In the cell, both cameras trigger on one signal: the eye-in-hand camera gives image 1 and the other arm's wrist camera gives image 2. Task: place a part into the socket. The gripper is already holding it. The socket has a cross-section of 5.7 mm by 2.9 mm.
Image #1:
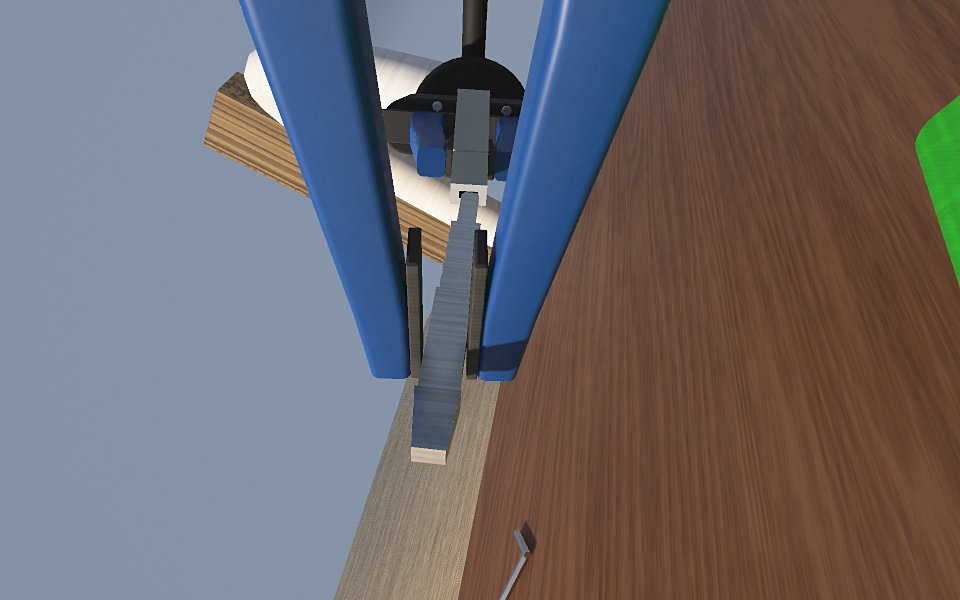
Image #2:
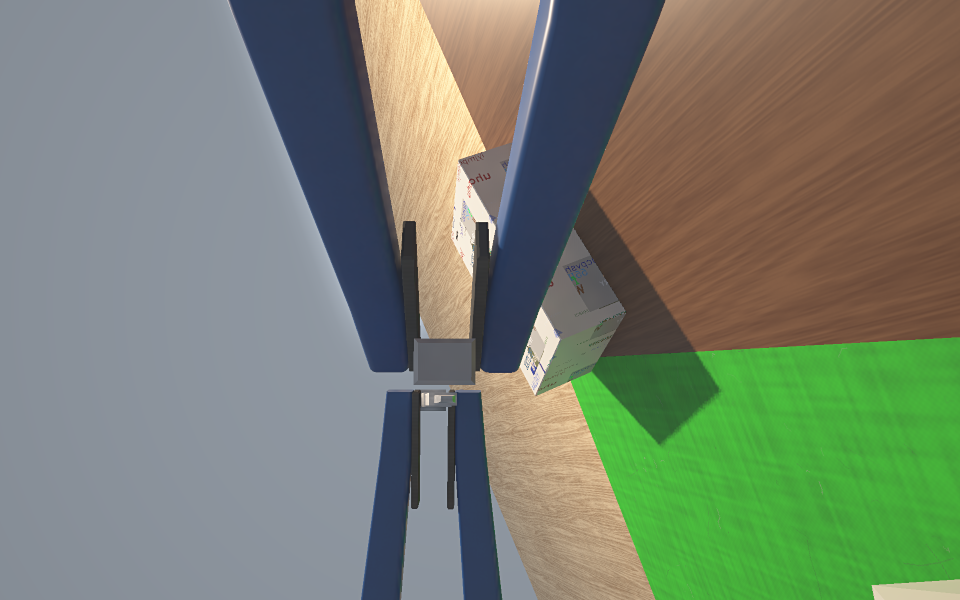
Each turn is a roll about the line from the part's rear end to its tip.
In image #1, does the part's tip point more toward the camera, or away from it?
away
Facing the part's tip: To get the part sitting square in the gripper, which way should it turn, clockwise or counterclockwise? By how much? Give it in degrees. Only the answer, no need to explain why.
0 degrees
